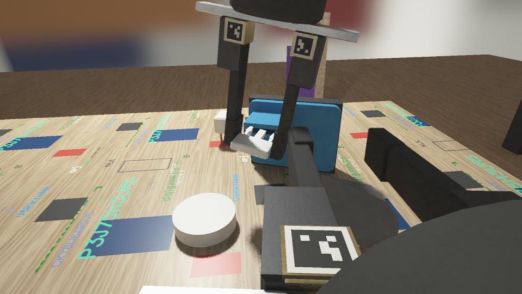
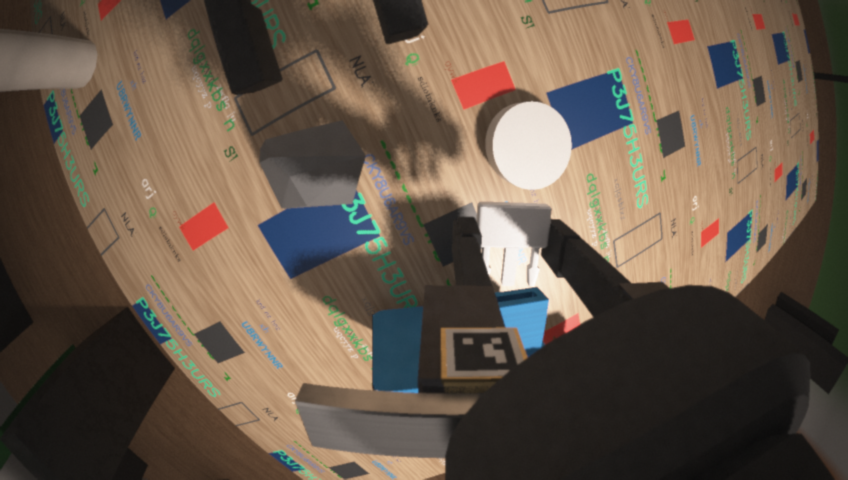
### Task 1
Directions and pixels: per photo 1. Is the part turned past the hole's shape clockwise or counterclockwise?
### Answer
clockwise
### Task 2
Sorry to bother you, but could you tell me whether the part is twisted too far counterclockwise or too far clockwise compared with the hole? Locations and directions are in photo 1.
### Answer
Clockwise
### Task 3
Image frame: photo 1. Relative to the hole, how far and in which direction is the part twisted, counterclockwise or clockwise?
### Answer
It's twisted 10° clockwise.
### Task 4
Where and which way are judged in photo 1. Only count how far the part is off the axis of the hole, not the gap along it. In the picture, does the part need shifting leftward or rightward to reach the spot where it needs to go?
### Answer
It needs shifting leftward.
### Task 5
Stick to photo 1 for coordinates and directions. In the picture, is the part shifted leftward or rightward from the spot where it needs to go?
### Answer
It's shifted rightward.
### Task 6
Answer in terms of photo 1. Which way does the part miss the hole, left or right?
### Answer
right
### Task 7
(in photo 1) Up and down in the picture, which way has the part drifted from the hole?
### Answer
Up
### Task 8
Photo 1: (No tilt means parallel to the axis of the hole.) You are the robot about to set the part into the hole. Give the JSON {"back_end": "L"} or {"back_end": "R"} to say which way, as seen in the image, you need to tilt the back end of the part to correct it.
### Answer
{"back_end": "R"}
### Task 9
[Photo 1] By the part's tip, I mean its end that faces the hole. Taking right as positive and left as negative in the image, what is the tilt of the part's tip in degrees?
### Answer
3°
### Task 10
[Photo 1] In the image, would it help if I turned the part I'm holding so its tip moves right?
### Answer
No
